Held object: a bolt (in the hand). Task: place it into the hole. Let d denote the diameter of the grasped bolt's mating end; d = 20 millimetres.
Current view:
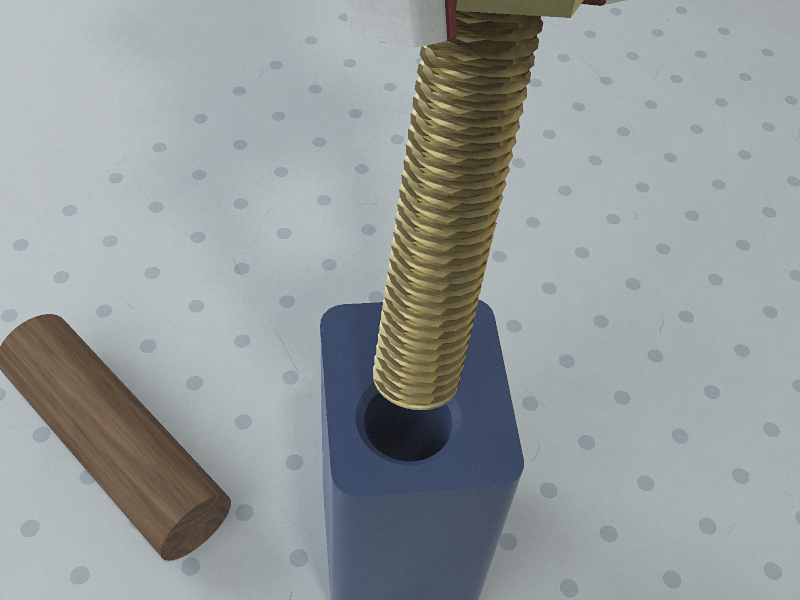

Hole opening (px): (408, 417)
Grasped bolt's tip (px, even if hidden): (415, 380)
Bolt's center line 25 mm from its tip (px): (431, 295)
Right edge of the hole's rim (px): (453, 423)
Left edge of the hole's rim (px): (364, 411)
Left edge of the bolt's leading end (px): (375, 373)
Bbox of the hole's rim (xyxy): [364, 379, 453, 457]
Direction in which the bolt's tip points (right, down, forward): [-0.12, 0.76, 0.64]
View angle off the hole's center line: 30.0°
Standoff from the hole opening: 13.9 mm
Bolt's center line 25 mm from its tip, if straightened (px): (423, 315)

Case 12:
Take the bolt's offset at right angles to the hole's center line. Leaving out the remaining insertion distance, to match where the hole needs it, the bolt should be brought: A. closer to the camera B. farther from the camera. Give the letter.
A

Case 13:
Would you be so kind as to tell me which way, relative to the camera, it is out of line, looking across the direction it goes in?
Away from the camera

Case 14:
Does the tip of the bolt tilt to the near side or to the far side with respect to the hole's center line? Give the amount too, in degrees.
13.5° to the near side

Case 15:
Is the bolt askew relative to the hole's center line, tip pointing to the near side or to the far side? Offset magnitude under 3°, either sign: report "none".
Near side
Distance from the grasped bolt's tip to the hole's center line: 1.7 mm
